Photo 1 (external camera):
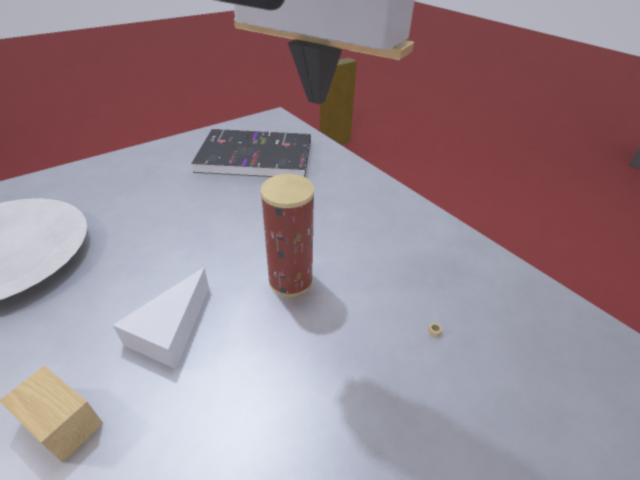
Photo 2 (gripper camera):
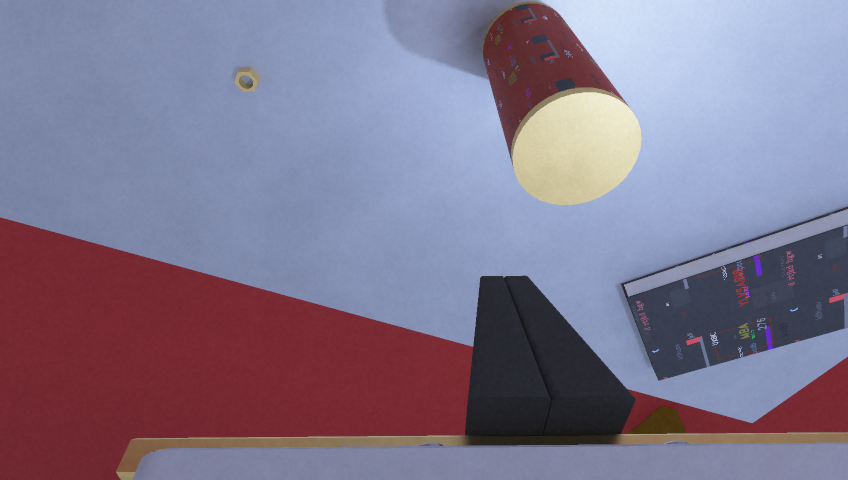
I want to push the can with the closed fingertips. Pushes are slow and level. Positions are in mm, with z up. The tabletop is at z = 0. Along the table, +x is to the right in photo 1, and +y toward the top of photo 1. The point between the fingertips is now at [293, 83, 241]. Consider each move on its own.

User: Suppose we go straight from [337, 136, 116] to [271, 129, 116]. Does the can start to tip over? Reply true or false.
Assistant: true

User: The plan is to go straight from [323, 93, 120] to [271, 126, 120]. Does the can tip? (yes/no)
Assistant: yes

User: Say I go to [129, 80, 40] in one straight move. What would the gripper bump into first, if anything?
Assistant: Nothing

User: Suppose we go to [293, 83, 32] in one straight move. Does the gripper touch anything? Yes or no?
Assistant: Yes

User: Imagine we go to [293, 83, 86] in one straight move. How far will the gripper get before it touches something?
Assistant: About 150 mm
